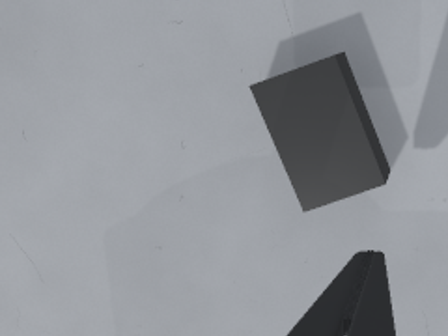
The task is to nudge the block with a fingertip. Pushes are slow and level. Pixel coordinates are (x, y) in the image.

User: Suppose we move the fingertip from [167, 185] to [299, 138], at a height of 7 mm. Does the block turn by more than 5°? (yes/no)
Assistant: no
